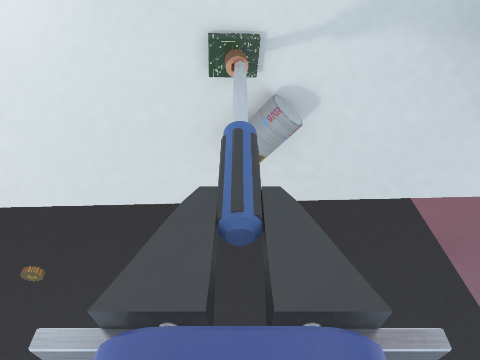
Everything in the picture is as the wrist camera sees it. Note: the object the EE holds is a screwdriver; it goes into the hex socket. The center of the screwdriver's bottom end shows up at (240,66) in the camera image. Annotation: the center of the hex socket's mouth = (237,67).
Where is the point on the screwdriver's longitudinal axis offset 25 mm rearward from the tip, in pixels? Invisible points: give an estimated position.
(240,84)
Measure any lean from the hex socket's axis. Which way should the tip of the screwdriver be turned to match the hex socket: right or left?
Left
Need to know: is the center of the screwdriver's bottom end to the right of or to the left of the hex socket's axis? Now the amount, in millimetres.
2.1 mm right
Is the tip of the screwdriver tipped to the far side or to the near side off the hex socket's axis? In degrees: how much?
1° to the far side
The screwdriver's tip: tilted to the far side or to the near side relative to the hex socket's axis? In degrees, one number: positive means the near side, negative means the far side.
-1
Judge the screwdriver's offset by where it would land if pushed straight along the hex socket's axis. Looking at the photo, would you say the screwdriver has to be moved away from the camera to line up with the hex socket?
Yes
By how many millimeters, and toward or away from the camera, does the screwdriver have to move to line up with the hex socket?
1.4 mm away from the camera.
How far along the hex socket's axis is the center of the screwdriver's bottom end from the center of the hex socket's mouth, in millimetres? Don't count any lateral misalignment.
2.1 mm
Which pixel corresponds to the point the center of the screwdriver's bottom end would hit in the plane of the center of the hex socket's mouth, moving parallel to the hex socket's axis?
(239,64)
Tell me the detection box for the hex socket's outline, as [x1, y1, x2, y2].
[231, 61, 243, 73]
